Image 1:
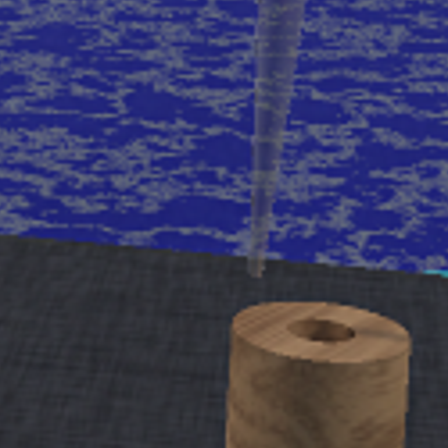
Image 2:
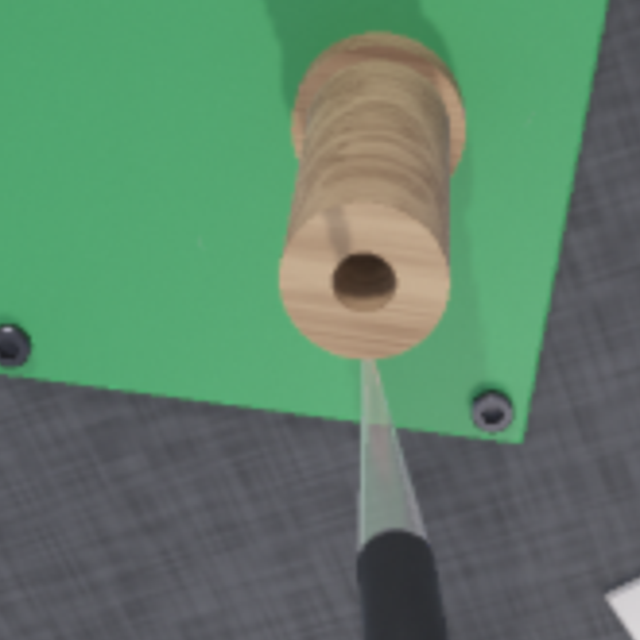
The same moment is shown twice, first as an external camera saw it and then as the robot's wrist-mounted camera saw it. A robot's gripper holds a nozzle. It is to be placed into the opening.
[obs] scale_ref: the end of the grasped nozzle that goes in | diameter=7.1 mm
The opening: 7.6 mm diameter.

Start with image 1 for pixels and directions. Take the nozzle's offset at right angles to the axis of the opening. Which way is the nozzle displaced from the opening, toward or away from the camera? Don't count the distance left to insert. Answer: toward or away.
away
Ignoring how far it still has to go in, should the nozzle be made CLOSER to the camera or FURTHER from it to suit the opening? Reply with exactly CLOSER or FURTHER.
CLOSER
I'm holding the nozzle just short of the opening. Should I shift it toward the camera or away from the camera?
I should shift it toward the camera.
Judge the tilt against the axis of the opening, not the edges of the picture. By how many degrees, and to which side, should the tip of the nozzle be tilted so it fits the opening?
2.2° to the right
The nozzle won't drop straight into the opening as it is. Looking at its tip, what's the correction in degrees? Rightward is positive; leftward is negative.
+2.2°
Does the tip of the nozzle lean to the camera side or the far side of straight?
It leans to the far side, by 6.1°.
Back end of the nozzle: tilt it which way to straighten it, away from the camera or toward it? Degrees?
Away from the camera, 6.1°
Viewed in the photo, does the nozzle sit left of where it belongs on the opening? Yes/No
Yes
